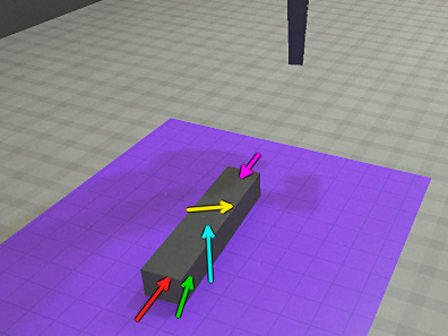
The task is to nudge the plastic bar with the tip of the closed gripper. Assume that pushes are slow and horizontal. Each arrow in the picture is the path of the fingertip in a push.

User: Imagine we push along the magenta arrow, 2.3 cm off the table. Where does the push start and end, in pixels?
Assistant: From (258, 154) to (241, 176)

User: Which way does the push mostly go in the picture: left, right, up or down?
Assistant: down

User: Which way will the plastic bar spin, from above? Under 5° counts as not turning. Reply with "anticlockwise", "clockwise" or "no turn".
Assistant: no turn
